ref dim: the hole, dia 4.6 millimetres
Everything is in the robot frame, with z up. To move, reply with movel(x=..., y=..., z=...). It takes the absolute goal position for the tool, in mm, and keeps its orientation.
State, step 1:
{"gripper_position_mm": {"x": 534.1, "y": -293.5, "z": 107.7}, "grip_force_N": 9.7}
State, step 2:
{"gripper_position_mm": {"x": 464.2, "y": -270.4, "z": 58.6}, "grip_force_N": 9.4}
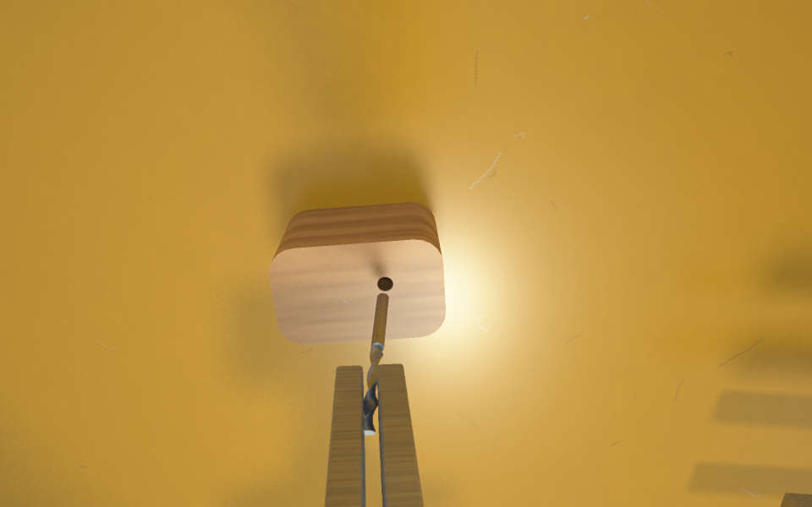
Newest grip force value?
9.4 N
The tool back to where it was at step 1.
movel(x=534.1, y=-293.5, z=107.7)
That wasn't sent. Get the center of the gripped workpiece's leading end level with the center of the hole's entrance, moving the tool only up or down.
movel(x=464.2, y=-270.4, z=51.2)
